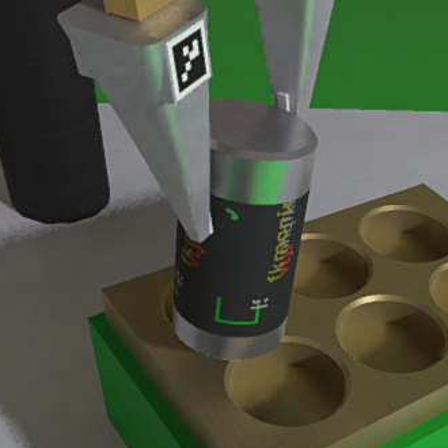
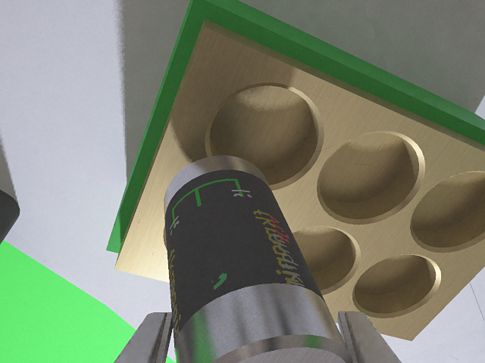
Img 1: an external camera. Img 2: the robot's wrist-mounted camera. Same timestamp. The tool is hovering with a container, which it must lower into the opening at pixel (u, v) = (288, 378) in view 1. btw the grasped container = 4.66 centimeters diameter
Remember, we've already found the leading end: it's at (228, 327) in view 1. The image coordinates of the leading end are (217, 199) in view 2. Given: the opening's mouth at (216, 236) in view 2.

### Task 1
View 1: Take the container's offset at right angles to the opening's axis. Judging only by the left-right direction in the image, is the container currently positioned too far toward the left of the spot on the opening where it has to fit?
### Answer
Yes
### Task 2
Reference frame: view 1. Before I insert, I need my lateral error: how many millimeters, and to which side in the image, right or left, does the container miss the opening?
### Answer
25.2 mm, left
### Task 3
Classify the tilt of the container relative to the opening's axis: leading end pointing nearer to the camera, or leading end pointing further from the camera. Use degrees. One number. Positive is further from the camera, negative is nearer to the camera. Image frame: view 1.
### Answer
-4.7
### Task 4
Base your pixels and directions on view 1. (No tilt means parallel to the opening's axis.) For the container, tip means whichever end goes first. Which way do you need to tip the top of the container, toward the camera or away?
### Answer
toward
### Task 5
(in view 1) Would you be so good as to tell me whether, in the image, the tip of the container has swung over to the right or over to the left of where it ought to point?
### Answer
It has swung 5.8° over to the left.
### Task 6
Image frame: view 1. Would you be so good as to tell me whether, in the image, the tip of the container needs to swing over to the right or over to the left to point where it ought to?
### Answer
It needs to swing 5.8° over to the right.
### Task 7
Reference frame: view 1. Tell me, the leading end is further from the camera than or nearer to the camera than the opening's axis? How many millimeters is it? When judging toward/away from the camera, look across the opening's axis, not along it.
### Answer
17.8 mm further
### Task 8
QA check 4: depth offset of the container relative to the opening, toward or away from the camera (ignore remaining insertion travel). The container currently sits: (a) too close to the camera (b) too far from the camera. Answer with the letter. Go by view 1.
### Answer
b
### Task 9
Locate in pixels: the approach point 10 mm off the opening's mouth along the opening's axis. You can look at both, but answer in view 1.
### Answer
(289, 361)
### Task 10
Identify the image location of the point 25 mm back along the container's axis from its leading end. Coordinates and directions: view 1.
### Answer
(234, 278)
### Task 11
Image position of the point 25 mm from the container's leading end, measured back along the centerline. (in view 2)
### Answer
(227, 236)
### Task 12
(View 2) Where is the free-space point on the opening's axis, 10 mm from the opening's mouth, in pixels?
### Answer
(216, 249)
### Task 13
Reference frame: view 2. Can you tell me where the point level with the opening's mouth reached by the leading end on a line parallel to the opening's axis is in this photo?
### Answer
(216, 185)
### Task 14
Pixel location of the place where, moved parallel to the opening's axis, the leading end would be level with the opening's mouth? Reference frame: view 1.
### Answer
(229, 347)
